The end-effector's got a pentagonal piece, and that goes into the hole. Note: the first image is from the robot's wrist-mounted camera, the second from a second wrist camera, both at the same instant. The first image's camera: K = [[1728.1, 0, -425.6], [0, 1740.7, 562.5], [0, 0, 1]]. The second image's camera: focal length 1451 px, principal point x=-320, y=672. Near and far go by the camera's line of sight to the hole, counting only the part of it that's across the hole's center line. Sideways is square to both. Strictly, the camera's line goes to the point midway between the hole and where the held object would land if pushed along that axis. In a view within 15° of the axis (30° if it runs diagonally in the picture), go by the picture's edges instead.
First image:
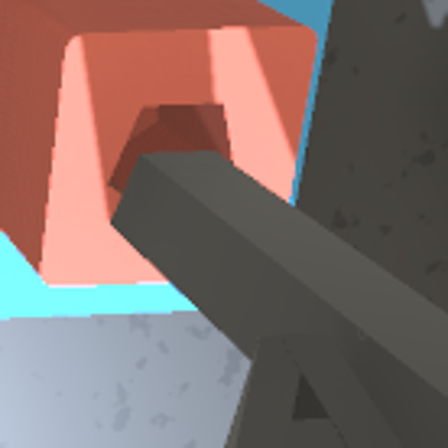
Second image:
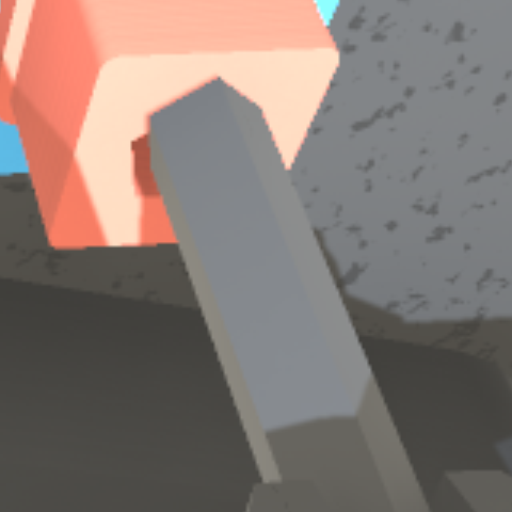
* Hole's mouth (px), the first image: x=174, y=160
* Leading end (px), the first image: x=170, y=202
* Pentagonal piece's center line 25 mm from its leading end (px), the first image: x=268, y=283
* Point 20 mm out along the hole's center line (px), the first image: x=258, y=228
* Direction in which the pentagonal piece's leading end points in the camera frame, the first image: [-0.01, -0.45, 0.89]
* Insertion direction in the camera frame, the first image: [-0.05, -0.48, 0.87]
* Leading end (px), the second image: x=198, y=126
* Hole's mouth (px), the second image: x=185, y=155
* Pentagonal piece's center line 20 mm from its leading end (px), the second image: x=257, y=277
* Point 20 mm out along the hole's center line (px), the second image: x=237, y=298
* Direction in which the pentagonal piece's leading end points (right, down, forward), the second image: [-0.11, -0.88, 0.46]
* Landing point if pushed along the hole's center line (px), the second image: x=197, y=123
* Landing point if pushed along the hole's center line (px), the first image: x=169, y=201
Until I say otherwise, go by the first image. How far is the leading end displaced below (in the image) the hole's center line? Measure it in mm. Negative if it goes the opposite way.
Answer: 3.9
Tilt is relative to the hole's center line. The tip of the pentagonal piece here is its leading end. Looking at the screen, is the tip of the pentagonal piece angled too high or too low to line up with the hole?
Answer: Too low
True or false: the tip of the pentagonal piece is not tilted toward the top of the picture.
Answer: True
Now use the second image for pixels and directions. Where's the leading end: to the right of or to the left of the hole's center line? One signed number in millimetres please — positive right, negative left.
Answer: 2.1
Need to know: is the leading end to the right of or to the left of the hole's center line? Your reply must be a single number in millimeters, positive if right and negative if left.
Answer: 2.1
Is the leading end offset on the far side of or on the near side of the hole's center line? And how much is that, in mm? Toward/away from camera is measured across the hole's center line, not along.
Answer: 3.4 mm to the near side
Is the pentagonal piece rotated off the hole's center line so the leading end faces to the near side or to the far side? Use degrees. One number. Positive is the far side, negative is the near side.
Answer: -3
